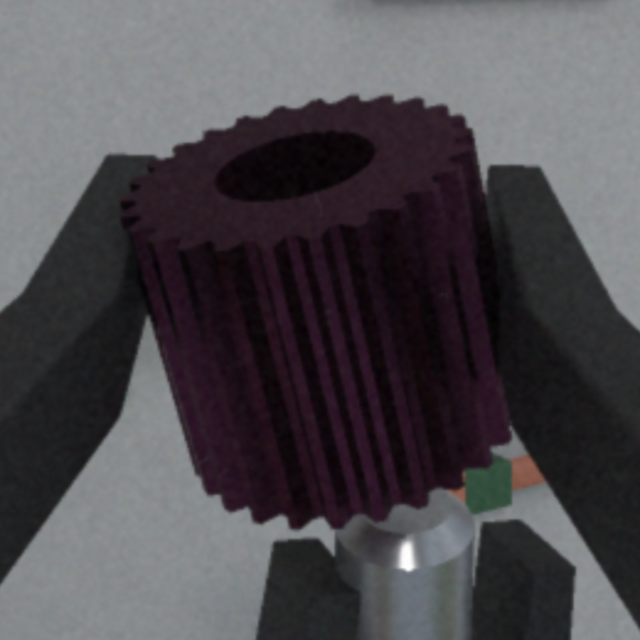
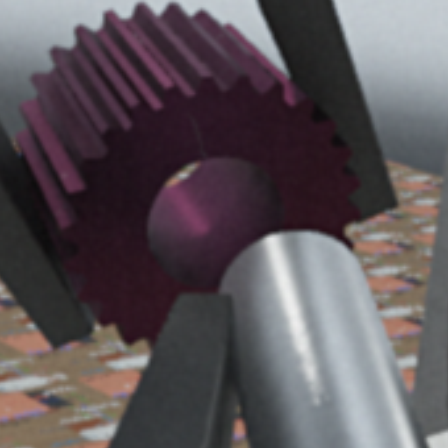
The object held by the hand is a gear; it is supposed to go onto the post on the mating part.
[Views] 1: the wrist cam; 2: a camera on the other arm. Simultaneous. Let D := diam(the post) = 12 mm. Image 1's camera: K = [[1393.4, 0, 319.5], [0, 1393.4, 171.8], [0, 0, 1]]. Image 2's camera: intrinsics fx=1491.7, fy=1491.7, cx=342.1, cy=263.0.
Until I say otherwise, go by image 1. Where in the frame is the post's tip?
(404, 504)
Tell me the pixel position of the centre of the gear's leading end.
(355, 422)
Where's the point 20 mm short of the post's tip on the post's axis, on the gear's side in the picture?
(406, 296)
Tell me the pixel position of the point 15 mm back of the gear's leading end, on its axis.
(316, 259)
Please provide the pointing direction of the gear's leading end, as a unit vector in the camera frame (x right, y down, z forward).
[0.21, 0.90, 0.38]
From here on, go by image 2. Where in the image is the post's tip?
(288, 284)
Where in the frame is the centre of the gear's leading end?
(217, 223)
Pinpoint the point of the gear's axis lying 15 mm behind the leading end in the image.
(172, 162)
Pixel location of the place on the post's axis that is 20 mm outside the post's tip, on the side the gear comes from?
(256, 173)
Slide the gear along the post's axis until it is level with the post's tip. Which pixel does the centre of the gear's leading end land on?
(230, 282)
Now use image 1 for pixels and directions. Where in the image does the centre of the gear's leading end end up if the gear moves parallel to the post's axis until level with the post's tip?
(355, 521)
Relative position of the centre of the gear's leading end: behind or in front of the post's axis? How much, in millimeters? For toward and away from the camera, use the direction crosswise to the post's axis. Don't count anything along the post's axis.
2.5 mm in front
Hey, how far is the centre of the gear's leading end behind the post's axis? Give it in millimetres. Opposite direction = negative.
-2.5
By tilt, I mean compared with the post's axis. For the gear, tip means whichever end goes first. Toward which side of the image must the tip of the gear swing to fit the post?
Left
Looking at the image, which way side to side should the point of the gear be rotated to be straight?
Left
